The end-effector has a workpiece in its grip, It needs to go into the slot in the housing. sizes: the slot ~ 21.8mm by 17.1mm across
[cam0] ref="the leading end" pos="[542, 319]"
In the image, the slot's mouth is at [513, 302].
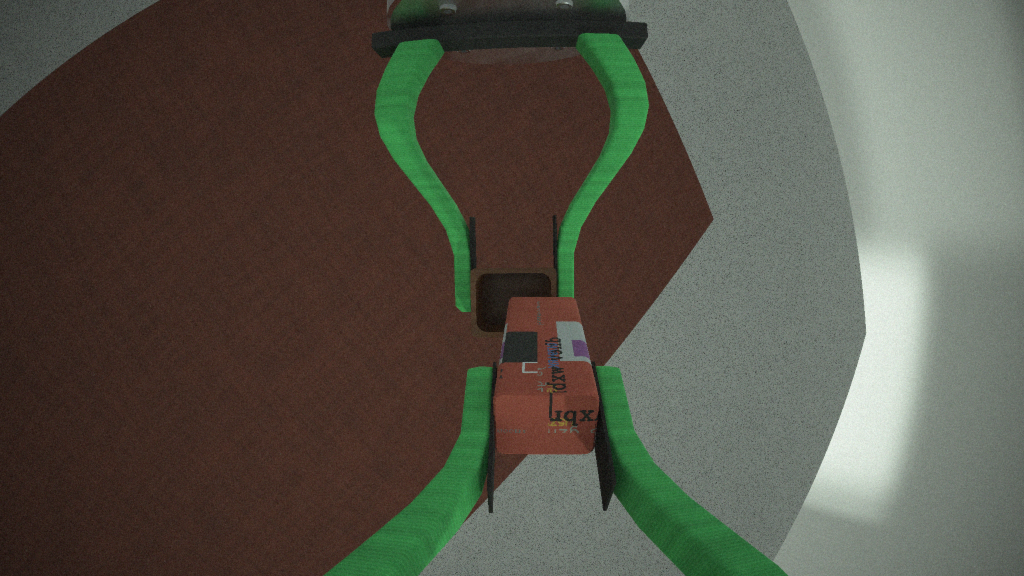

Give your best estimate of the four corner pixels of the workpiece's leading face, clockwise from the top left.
[508, 296], [576, 296], [574, 342], [509, 342]

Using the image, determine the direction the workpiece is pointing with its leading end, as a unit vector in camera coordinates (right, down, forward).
[0.07, -0.29, 0.95]

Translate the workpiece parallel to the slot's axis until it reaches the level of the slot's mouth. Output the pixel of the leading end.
[542, 318]

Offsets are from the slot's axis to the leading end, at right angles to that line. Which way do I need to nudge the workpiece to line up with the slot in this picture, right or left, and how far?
Left, 8 mm

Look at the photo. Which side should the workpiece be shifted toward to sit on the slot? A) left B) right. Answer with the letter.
A

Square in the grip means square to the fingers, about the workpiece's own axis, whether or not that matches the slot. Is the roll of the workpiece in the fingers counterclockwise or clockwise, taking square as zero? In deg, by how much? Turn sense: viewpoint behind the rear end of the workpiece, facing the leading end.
1 degree counterclockwise

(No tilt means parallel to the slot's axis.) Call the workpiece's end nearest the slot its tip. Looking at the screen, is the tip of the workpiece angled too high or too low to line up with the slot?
Too high

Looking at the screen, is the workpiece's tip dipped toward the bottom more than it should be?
No

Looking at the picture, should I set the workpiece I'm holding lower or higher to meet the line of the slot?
higher

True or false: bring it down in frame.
False
